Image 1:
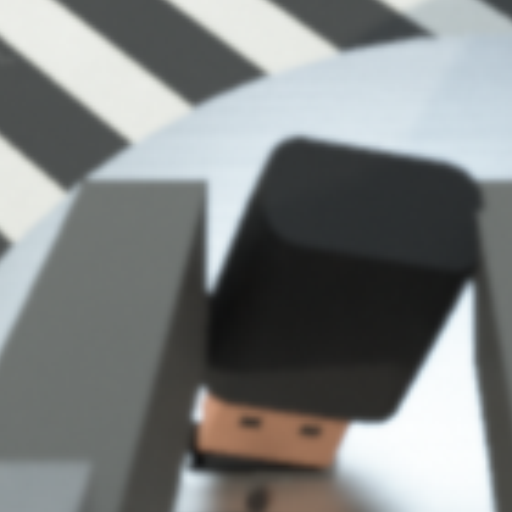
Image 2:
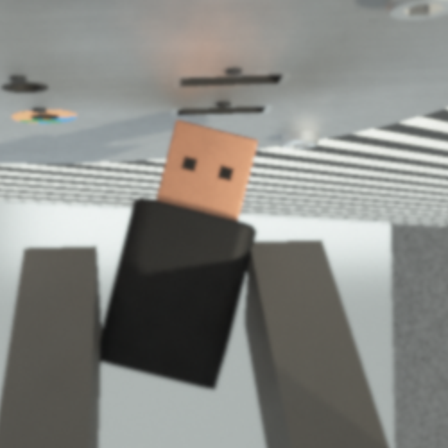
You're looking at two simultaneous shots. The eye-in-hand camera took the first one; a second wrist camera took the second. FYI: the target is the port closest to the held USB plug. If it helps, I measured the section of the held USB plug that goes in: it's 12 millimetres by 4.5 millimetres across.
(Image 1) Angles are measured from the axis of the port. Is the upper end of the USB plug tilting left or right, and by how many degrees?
Right, 16 degrees
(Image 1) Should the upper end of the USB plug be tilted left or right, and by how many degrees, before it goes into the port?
Left, 16 degrees
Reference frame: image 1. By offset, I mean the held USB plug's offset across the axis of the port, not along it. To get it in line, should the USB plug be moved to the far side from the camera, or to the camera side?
To the far side from the camera, 0.8 mm.
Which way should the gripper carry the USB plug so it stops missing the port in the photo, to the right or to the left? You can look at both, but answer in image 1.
It should carry it to the left.
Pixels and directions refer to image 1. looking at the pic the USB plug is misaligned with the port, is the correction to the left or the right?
to the left
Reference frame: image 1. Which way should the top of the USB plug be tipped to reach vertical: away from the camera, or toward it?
away
